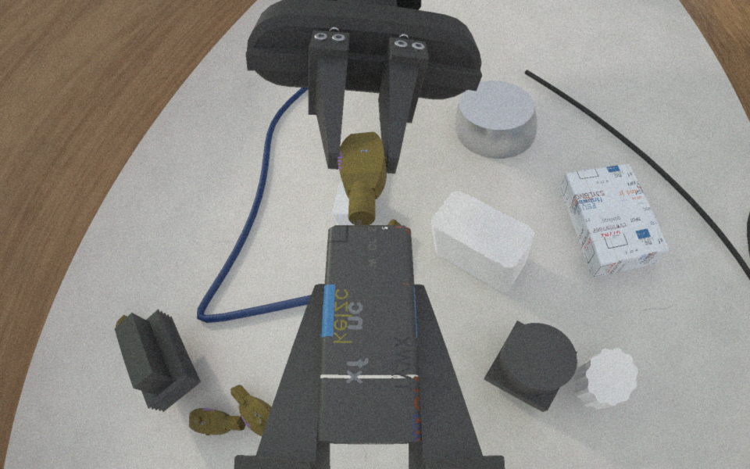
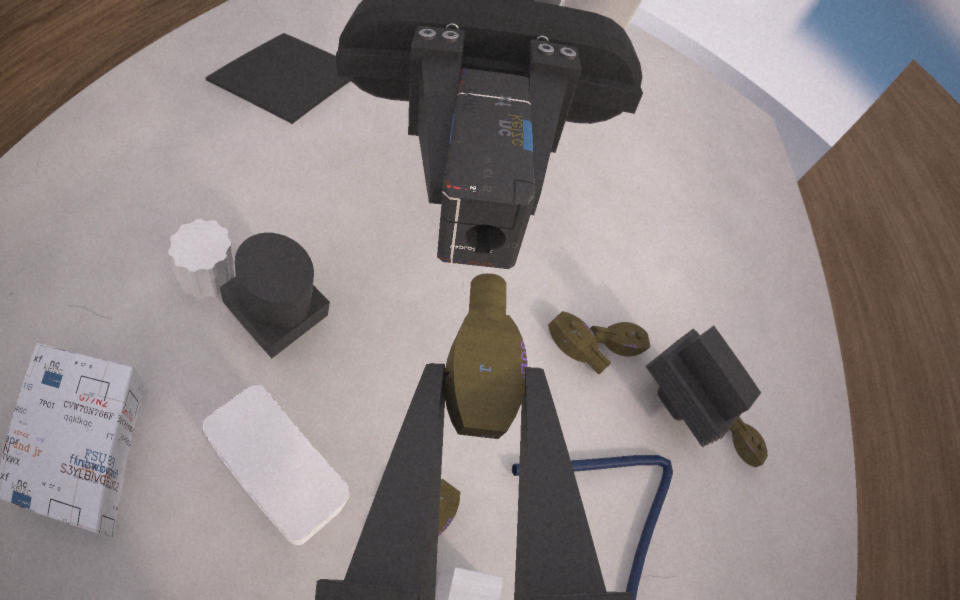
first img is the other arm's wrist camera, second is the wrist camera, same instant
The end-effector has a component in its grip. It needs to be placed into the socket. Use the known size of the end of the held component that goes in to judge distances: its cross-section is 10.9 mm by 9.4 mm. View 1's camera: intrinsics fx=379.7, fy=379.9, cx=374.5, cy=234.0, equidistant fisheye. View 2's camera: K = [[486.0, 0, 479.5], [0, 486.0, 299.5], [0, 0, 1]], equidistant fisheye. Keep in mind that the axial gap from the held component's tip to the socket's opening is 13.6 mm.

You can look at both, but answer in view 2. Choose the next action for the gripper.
Turn the component 8° anticlockwise, as seen from its rear end. Shift the component 2 mm to the left and 2 mm toward the viewer. Then slide it straight in.
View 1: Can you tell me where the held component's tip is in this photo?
(361, 219)
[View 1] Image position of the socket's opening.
(366, 251)
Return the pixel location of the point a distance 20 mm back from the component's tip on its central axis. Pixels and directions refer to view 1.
(362, 175)
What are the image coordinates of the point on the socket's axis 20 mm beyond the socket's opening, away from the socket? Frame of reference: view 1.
(366, 201)
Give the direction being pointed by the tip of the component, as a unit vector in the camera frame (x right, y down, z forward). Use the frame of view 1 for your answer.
[0.00, 0.84, -0.54]
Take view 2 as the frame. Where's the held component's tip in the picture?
(488, 283)
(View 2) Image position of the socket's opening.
(485, 238)
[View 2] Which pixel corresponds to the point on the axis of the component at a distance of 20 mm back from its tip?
(485, 352)
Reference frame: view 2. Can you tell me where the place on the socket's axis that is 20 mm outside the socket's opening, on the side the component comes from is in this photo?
(481, 300)
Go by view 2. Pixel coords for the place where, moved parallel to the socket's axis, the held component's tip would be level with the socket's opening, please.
(490, 242)
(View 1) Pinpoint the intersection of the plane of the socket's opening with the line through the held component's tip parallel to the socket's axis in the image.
(361, 253)
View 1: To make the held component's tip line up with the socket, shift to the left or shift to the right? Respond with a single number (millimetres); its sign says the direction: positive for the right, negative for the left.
2
